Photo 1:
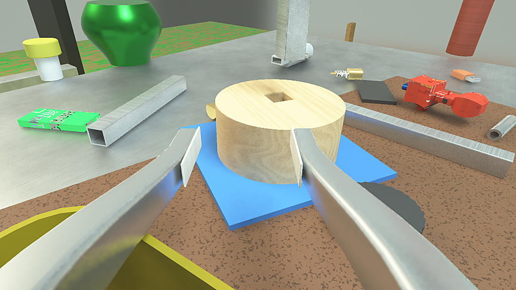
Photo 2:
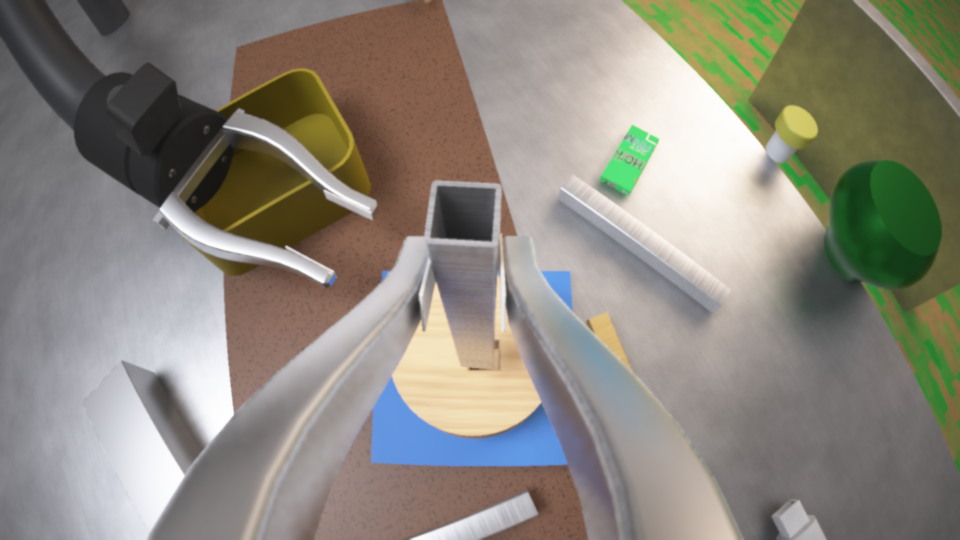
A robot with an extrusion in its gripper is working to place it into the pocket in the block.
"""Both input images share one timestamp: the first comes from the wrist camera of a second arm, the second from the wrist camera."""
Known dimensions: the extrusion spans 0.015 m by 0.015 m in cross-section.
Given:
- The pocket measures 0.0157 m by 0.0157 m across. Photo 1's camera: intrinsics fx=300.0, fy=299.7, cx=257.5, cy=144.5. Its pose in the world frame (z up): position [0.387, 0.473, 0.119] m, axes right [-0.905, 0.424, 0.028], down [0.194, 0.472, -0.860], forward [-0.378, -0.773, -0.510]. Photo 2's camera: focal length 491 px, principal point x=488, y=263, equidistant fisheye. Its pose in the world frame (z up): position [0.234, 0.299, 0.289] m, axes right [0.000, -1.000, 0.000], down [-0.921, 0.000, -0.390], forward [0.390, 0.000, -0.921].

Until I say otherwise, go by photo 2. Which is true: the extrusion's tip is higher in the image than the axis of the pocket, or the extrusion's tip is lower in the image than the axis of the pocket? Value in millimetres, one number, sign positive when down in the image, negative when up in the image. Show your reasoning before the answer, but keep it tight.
Bottom at x=477, y=351, pocket at x=483, y=355
Gap along the axis ≈ 27.6 mm
Pushed straight in, it lands at x=478, y=363
Its miss has a component of 8.6 px down in the image
Scale that way ≈ 1.91 px/mm
Offset = 8.6 / 1.91 = 4.5 mm
Answer: 4.5
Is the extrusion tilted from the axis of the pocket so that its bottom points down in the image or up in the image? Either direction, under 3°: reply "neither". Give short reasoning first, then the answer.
Bottom at x=477, y=351
50 mm back along its center line: x=474, y=321
If it were straight, that would be at x=474, y=321
The difference has a component of 0.0 px up in the image
At about 2.67 px/mm, that's 0.0 / 2.67 = 0.0 mm
Its back end leans asin(0.0 / 50) = 0° that way
Answer: neither
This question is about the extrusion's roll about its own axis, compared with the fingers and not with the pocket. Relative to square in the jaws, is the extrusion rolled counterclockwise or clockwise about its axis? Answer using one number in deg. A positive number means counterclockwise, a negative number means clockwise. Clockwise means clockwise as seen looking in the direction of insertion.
-4
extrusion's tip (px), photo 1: x=289, y=57
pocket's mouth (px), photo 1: x=278, y=96
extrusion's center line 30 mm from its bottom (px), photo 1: x=293, y=6
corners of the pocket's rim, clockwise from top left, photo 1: x=263, y=94, x=283, y=91, x=294, y=99, x=274, y=102
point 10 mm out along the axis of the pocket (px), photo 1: x=279, y=82
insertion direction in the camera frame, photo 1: [-0.03, 0.86, 0.51]
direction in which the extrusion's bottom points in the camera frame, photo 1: [-0.03, 0.86, 0.51]
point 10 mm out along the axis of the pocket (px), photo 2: x=483, y=350
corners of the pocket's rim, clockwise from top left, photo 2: x=468, y=340, x=499, y=340, x=499, y=370, x=468, y=370
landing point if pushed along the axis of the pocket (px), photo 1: x=286, y=97
